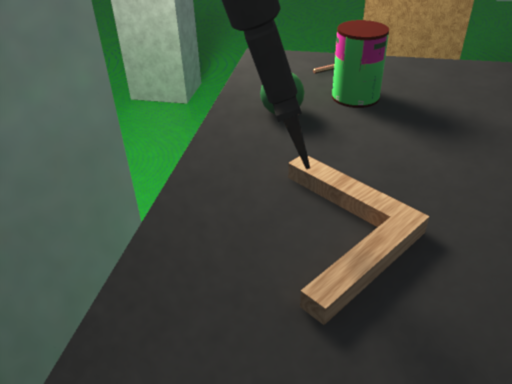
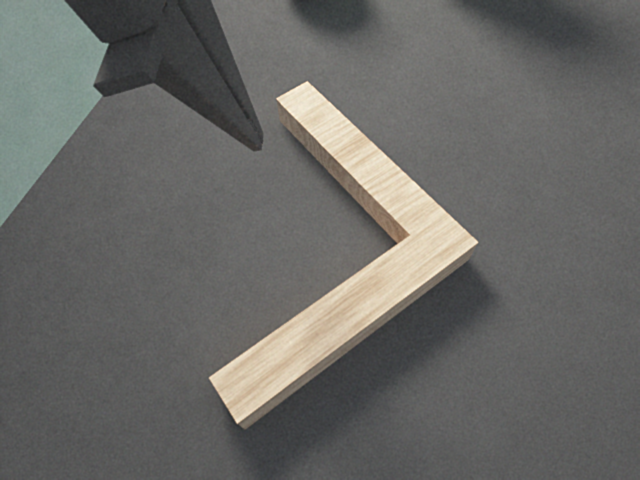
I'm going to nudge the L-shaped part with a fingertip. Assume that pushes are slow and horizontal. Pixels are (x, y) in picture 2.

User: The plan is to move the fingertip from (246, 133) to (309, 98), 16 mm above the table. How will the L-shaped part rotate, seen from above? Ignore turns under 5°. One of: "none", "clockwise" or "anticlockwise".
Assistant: clockwise
